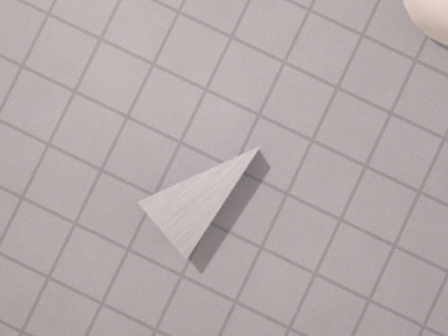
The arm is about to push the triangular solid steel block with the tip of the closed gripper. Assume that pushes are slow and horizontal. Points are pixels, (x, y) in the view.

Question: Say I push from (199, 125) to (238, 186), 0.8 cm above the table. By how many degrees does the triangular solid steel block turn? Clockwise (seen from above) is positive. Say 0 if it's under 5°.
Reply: 33
